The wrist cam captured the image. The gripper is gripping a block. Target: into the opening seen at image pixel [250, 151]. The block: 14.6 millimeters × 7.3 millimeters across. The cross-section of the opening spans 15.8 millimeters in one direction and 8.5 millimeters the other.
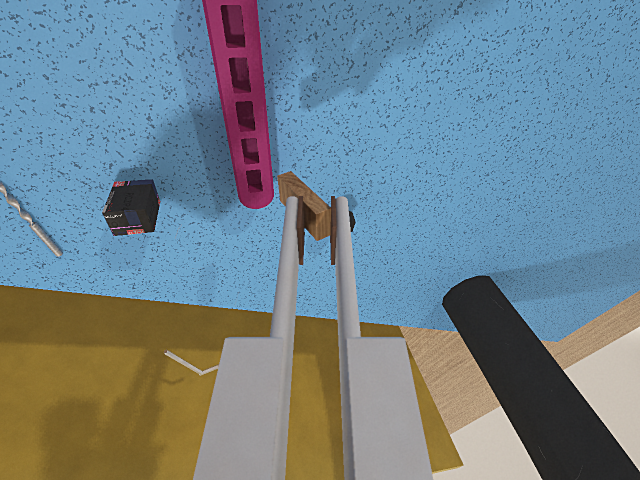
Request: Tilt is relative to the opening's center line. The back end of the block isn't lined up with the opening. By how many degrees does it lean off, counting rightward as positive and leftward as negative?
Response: +19°

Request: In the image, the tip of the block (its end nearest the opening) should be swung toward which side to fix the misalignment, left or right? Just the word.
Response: right

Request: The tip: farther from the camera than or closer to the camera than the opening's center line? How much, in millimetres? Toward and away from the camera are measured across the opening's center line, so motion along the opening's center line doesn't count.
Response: 1 mm closer

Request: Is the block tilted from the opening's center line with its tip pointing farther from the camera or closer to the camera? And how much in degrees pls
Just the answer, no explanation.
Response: 0 degrees

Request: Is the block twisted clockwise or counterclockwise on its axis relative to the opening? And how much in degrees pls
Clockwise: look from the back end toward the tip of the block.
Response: 2 degrees counterclockwise

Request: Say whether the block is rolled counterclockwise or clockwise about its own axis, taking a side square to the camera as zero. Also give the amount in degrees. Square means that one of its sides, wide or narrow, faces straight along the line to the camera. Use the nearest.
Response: 32 degrees clockwise
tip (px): (285, 186)
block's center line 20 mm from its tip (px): (307, 208)
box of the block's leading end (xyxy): [276, 170, 293, 201]
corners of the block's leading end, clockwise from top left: (276, 175), (291, 170), (293, 196), (280, 201)
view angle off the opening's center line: 28 degrees
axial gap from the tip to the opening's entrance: 40 mm
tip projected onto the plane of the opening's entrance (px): (274, 146)
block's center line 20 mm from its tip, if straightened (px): (292, 212)
